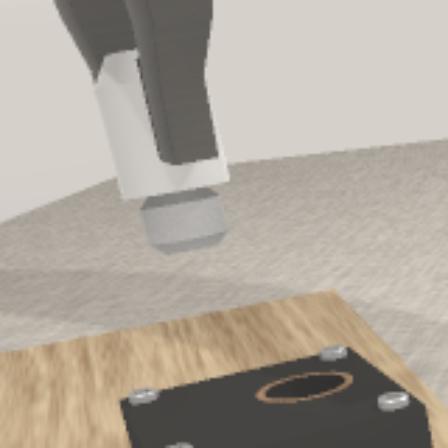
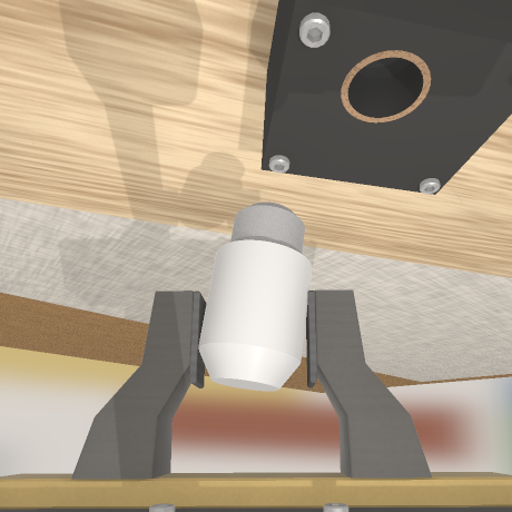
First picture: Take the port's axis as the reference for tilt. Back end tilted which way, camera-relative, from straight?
Away from the camera.

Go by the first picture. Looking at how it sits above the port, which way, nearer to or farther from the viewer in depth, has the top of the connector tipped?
Away from the viewer

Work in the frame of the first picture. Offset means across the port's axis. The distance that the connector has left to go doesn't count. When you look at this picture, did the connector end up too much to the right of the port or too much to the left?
left

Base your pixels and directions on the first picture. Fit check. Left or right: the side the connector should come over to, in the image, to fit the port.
Right

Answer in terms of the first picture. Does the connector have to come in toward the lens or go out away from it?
in

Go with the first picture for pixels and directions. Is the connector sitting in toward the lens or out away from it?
out

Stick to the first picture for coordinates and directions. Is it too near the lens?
No
